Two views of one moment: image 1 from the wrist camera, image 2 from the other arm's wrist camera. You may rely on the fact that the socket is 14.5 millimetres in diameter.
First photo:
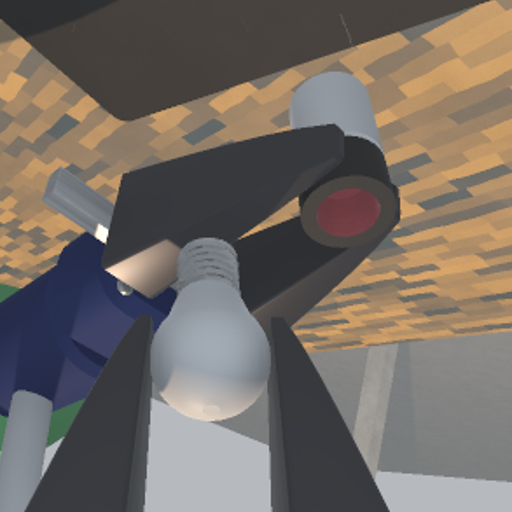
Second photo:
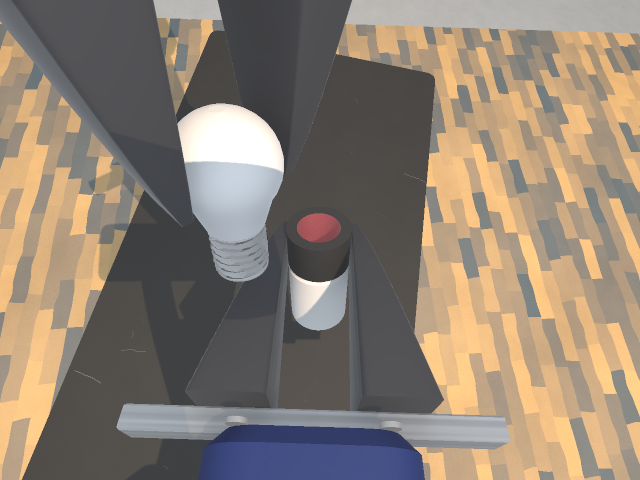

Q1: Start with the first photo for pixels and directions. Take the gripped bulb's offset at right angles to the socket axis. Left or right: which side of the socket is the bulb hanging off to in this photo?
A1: left
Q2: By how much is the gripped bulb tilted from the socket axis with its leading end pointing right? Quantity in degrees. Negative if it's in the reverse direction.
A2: -2
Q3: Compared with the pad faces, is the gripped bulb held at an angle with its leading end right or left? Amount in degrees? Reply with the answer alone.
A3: left, 2 degrees
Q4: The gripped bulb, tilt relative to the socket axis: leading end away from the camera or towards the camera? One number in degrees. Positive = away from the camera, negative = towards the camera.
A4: 1
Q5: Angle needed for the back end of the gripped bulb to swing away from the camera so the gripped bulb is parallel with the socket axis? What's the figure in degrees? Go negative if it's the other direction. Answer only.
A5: 1
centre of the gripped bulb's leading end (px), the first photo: (207,258)
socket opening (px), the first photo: (348,213)
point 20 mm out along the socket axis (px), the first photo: (359,275)
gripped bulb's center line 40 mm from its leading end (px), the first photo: (211,404)
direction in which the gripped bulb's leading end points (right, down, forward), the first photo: [0.01, -0.75, 0.66]
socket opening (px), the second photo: (318,227)
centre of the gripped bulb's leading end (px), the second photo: (242,263)
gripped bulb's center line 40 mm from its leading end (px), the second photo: (217,115)
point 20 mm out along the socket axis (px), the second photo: (319,176)
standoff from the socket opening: 10.6 mm
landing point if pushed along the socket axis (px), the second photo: (247,289)
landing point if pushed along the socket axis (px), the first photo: (208,227)
